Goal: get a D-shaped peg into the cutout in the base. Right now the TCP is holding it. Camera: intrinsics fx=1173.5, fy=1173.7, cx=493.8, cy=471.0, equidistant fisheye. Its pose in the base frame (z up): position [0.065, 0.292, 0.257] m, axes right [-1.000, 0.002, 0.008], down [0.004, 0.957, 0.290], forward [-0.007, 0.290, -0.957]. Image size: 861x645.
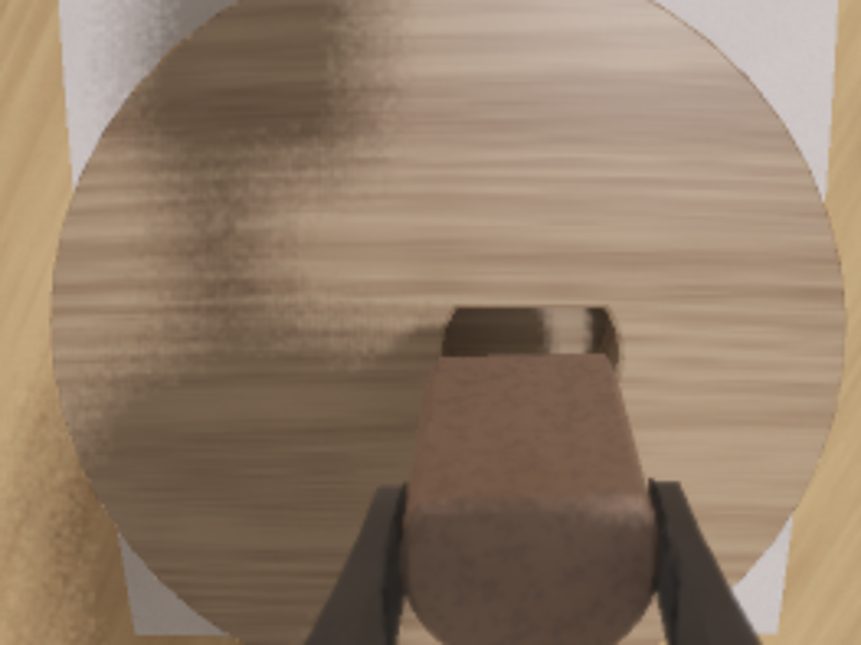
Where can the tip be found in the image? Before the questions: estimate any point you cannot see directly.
(522, 406)

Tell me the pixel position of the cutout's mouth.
(530, 358)

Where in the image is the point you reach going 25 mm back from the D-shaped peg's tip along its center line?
(525, 469)

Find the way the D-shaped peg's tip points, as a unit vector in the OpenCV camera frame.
[0.00, -0.42, 0.91]

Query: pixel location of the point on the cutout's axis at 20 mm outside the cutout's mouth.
(534, 397)

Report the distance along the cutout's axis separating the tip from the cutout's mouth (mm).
27.4

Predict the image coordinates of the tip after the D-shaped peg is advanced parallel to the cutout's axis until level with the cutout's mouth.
(517, 351)

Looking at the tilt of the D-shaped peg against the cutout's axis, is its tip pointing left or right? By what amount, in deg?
1° right

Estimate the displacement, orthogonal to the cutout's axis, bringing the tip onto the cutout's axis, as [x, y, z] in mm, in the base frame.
[-2.4, 1.3, -0.2]

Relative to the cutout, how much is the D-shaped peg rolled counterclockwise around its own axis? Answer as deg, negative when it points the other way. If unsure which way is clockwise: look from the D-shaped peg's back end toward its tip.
2

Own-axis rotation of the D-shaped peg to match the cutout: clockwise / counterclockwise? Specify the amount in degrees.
2° clockwise

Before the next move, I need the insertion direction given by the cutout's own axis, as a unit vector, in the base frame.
[0.00, -0.15, -0.99]

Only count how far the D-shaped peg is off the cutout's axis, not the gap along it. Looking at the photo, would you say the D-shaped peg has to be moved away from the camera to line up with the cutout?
Yes

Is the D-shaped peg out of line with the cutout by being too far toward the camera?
Yes

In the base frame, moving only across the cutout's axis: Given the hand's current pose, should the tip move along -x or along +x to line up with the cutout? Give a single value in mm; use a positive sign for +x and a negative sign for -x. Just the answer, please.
-2.4

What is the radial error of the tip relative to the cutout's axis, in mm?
2.7
